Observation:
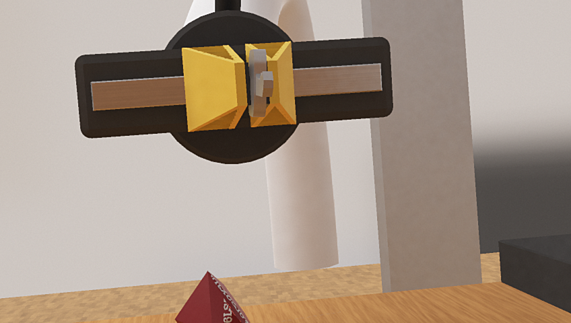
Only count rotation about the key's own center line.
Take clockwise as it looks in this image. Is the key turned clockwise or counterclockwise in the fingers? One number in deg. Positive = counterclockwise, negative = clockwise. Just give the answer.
-4.3
